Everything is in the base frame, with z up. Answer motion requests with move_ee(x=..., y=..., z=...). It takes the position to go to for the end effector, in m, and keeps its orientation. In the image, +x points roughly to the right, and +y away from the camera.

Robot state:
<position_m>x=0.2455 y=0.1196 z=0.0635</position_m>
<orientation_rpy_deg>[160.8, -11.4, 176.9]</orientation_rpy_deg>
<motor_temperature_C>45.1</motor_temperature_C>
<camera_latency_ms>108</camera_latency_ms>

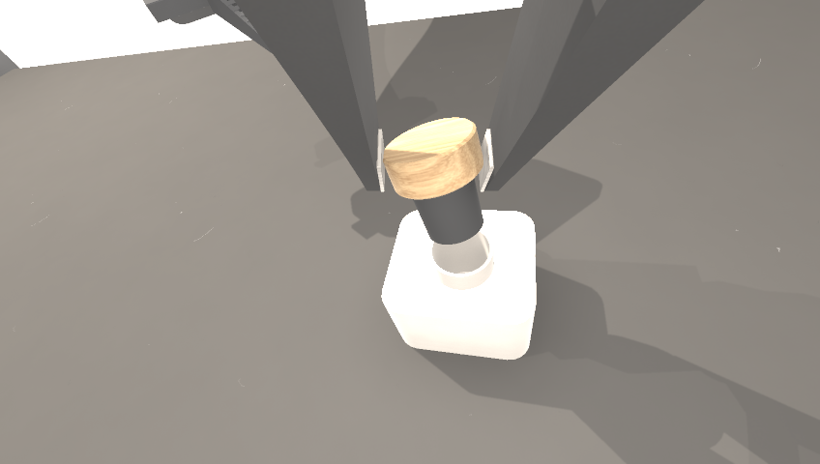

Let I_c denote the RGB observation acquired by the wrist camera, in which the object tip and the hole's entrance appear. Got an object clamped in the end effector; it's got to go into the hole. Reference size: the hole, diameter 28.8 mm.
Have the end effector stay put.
move_ee(x=0.2455, y=0.1196, z=0.0635)
